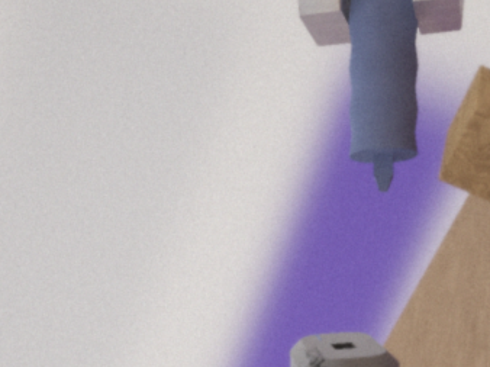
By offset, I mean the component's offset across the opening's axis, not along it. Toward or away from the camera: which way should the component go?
Toward the camera
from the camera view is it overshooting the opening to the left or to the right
to the right
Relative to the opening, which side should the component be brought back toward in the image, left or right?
Left
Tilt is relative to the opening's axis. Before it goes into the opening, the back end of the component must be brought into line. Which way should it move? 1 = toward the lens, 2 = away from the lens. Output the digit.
1
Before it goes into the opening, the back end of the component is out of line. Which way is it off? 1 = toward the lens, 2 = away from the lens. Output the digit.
2
